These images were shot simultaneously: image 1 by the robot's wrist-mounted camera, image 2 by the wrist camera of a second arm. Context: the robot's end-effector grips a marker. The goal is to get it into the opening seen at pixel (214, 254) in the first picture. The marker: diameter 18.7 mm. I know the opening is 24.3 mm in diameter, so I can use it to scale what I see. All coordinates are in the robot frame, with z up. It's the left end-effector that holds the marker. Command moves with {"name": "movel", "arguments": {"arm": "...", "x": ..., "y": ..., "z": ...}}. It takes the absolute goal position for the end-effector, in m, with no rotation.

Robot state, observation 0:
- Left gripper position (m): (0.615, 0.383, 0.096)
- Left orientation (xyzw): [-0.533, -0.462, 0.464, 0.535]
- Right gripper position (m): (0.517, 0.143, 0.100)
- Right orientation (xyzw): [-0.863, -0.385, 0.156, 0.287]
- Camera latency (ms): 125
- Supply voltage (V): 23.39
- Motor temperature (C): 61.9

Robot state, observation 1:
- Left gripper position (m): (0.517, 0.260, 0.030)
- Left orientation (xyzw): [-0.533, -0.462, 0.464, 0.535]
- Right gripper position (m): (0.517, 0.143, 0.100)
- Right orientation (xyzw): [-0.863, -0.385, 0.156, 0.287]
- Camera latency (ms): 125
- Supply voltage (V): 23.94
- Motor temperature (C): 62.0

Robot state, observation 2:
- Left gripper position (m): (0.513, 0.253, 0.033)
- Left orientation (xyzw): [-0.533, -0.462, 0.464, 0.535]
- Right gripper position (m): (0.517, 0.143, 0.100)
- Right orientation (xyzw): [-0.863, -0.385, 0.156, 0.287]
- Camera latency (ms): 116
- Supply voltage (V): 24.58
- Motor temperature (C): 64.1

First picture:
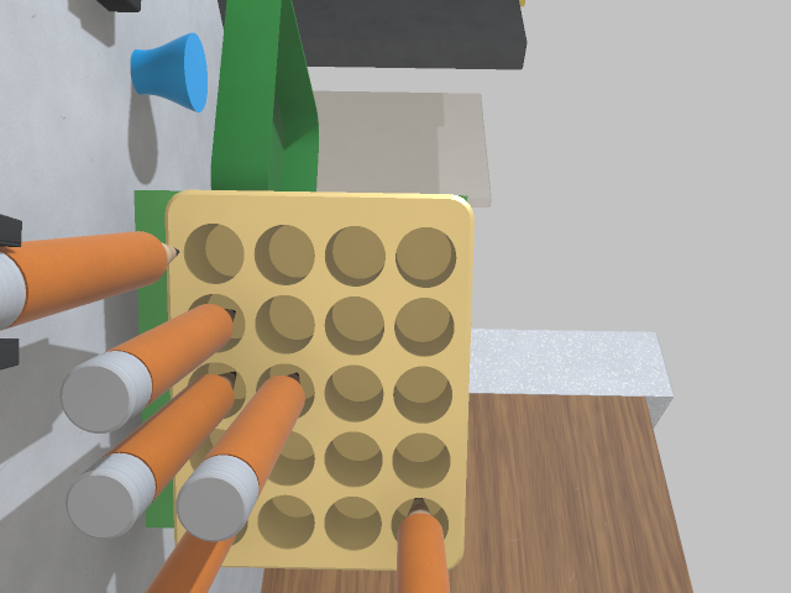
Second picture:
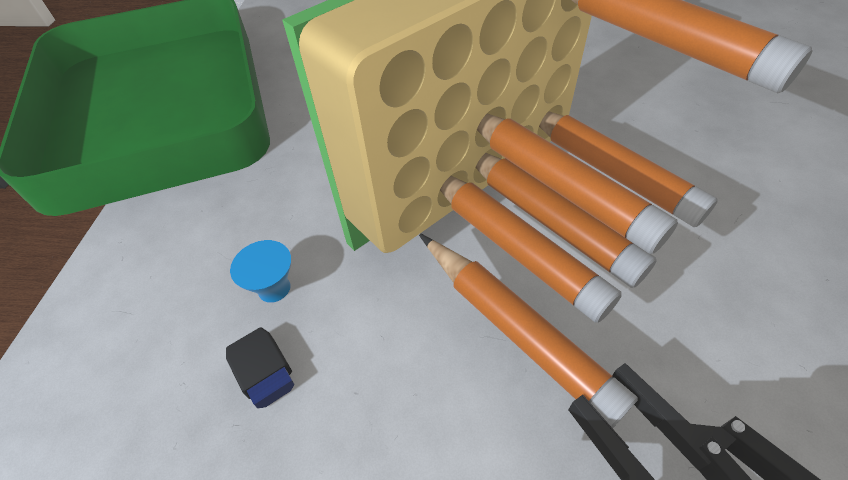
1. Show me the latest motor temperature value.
64.1 C
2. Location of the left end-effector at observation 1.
(0.517, 0.260, 0.030)
